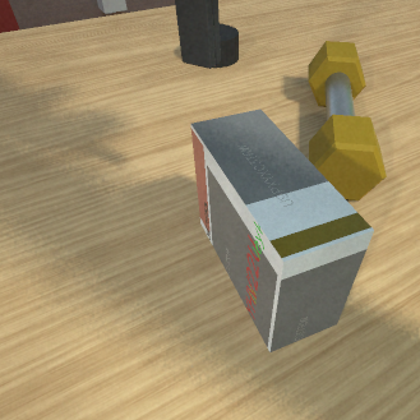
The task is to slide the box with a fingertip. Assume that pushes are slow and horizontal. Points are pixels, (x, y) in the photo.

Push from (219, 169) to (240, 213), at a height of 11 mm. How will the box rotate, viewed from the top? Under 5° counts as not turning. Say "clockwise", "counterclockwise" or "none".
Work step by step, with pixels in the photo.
In the photo, it goes mostly down.
The center of mass is at (265, 225). Projected to the push's height, it's at (262, 257).
The push's line passes through the center of mass.
Pushing down, through the center of mass, slides it with almost no turn.
Answer: none
